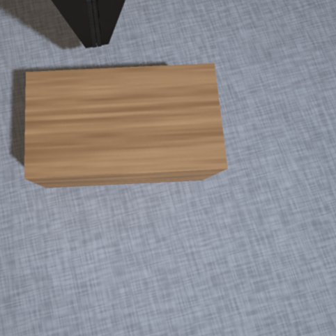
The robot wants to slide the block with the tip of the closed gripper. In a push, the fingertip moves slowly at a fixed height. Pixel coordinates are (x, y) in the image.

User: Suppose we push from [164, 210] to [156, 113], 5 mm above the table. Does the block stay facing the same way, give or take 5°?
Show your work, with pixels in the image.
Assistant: In the image, it goes mostly up.
The center of mass is at [122, 131]. Projected to the push's height, it's at [122, 139].
The push's line passes right of the center of mass.
Pushing up, right of the center of mass, turns it counterclockwise.
Answer: No.
